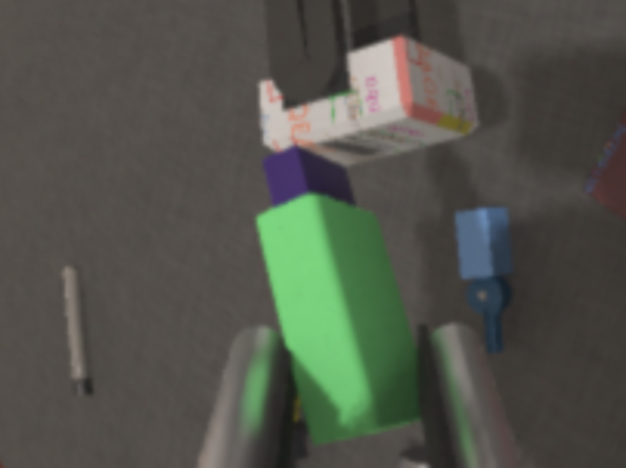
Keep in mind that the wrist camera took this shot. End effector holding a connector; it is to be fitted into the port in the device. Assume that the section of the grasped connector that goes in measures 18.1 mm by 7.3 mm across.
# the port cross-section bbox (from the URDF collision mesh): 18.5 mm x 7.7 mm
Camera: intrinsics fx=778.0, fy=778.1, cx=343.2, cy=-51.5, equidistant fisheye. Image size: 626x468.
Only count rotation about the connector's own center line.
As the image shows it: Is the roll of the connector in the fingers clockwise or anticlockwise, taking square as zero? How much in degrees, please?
Anticlockwise, 29 deg
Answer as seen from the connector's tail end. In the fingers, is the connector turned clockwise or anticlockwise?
Anticlockwise
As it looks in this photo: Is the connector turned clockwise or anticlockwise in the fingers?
Anticlockwise
